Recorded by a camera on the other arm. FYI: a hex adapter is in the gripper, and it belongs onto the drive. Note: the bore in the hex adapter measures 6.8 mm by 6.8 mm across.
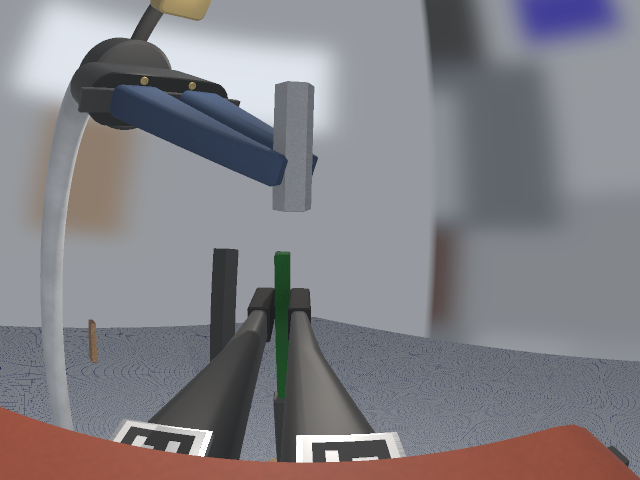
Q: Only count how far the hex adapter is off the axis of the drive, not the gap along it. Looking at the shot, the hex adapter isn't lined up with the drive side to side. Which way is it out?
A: Right

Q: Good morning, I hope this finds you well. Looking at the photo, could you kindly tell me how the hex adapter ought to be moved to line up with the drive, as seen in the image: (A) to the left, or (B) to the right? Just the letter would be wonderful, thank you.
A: A

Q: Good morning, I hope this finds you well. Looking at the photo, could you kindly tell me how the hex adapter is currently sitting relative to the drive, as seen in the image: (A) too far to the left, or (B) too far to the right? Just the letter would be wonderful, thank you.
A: B
